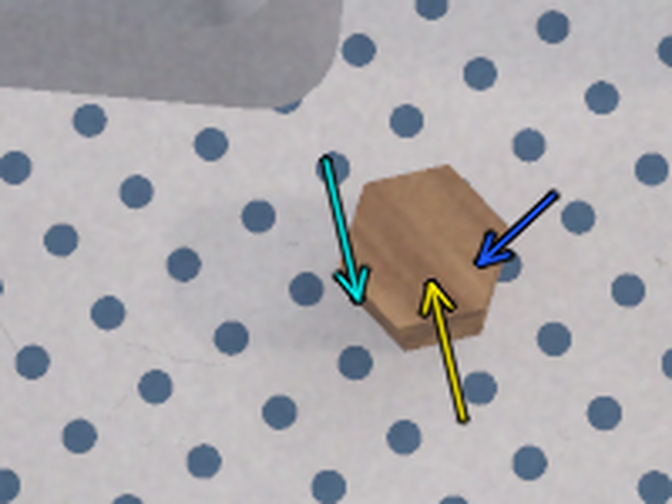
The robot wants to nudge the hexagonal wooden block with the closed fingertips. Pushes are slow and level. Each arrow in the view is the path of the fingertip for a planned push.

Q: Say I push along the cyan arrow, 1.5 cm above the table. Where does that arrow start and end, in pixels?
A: From [326, 159] to [357, 298]

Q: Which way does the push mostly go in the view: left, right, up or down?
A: down

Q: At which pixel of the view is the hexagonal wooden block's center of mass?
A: [425, 262]

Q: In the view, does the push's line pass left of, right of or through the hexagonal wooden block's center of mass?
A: Left of it

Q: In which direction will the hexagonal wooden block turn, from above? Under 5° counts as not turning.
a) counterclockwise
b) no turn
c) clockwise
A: a
